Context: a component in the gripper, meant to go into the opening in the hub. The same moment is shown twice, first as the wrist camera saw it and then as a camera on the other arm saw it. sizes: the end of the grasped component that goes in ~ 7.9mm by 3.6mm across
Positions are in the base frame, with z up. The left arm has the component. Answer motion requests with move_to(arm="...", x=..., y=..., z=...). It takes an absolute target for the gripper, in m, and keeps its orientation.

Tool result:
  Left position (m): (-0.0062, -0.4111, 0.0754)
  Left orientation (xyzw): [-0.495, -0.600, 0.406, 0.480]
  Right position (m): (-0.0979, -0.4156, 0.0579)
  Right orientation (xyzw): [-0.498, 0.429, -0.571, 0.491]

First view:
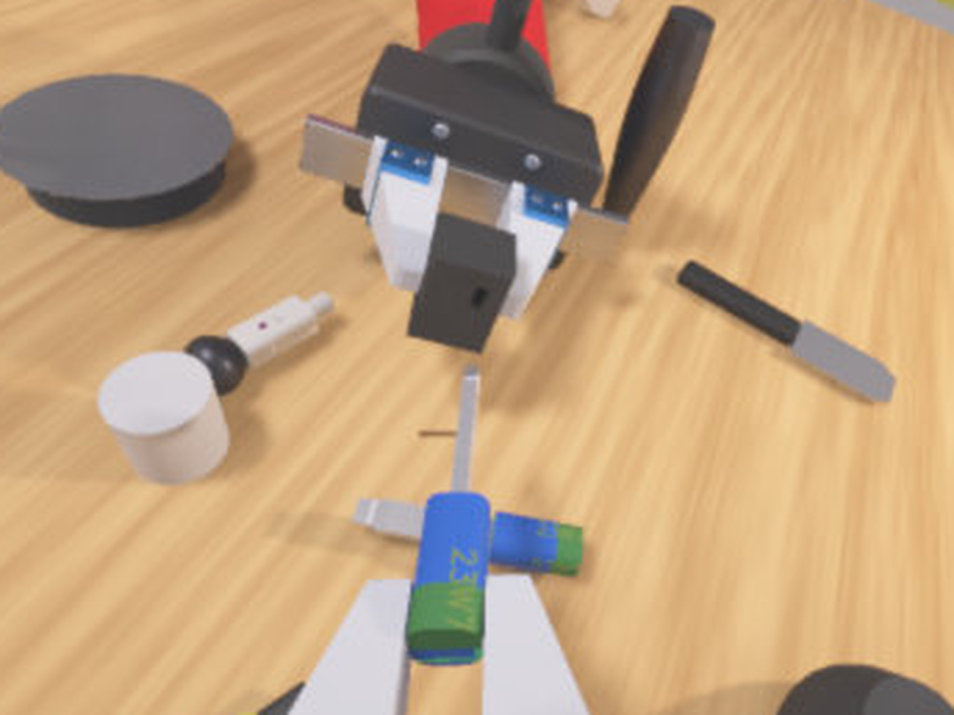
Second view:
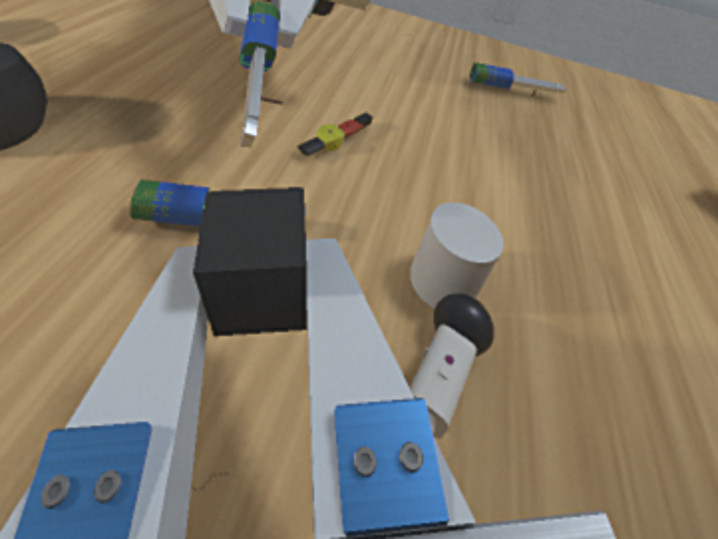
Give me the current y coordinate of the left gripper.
-0.4111
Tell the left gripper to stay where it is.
move_to(arm="left", x=-0.0062, y=-0.4111, z=0.0754)
